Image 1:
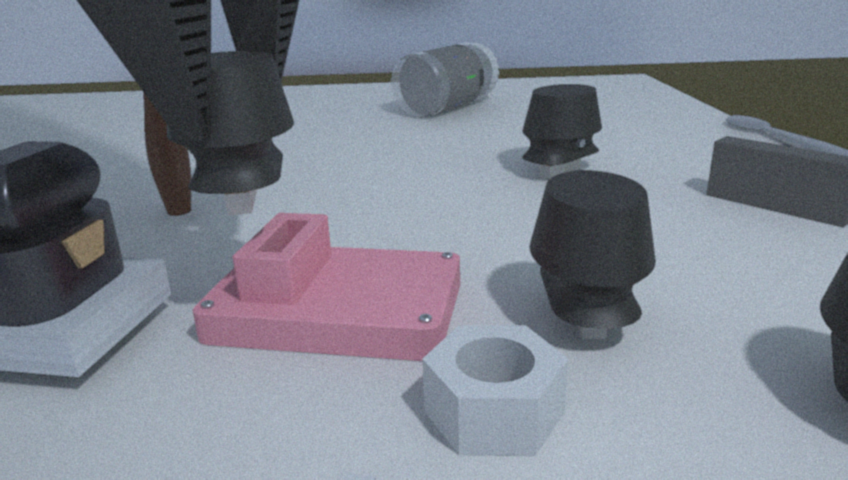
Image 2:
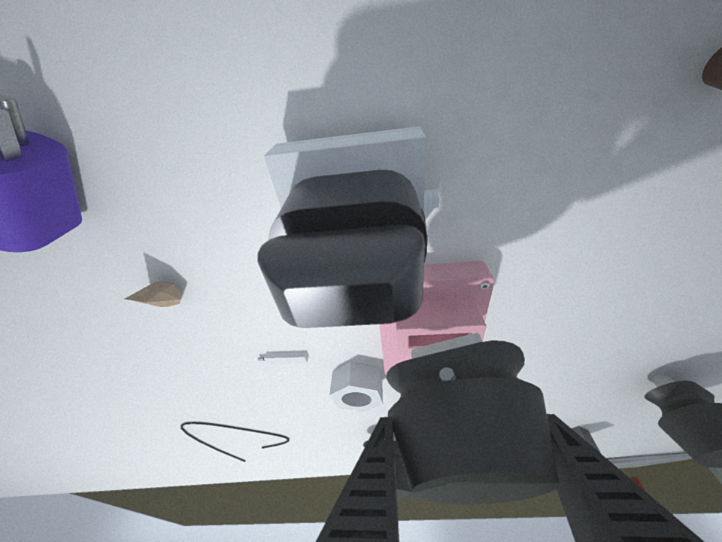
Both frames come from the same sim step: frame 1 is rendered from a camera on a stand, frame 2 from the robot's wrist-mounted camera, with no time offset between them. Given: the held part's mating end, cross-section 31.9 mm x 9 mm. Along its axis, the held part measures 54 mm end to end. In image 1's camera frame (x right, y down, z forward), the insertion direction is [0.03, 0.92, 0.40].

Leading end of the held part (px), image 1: [243, 200]
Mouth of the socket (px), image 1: [283, 233]
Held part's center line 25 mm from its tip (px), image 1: [234, 138]
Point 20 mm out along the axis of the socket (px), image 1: [277, 186]
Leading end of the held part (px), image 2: [446, 346]
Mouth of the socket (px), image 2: [439, 340]
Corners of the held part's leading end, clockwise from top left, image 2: [412, 349], [477, 332], [481, 343], [418, 358]
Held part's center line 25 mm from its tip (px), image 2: [458, 398]
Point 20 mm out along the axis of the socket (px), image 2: [447, 374]
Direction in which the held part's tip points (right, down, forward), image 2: [0.03, -0.63, 0.77]
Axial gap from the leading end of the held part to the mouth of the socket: 13.8 mm
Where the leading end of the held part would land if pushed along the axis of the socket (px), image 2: [440, 323]
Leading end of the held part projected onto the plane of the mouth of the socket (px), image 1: [248, 232]

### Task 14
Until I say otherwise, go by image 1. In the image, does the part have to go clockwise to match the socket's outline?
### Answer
Yes.

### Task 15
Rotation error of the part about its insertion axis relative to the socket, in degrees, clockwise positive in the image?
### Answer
-19.9

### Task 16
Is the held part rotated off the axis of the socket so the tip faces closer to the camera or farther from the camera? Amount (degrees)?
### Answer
0.0°

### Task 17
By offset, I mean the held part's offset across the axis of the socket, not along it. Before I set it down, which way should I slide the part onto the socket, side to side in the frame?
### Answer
Right

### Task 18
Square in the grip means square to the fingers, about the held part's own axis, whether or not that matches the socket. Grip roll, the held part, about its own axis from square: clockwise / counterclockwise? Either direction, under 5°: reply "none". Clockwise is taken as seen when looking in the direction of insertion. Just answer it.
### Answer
Counterclockwise

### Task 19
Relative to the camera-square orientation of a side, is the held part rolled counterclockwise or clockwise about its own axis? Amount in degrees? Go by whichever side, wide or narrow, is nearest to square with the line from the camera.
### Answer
7.6° clockwise

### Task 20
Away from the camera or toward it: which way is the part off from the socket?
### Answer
away

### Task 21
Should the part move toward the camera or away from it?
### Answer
toward

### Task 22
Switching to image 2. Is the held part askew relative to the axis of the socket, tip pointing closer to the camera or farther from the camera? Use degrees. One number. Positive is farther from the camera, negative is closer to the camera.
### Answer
0.0
